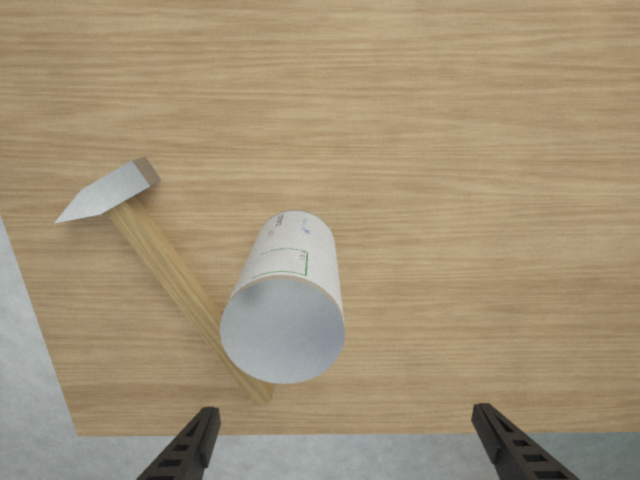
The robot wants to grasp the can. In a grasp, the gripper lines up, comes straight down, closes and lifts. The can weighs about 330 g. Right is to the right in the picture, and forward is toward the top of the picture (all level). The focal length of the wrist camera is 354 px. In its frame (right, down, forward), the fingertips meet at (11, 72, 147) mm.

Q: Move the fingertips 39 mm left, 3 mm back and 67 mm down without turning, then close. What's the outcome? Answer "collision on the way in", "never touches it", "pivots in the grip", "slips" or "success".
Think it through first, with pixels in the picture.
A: Open fingertips: (184, 325) and (360, 323)
Their height above the table: 101 mm
Way in: clear.
The fingers overlap it by 21 mm from their tips.
Width at the pads: 66 mm
Once gripped, the pads press on it about 10° from head-on.
Weight: about 330 g
Center of mass: (290, 280), 8 mm horizontally from the middle of where it's gripped
The pads can hold that.
Answer: success

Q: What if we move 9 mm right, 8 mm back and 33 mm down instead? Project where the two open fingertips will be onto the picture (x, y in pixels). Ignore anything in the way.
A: (256, 373) and (461, 371)

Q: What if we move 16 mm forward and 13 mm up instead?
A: (206, 412) and (493, 408)
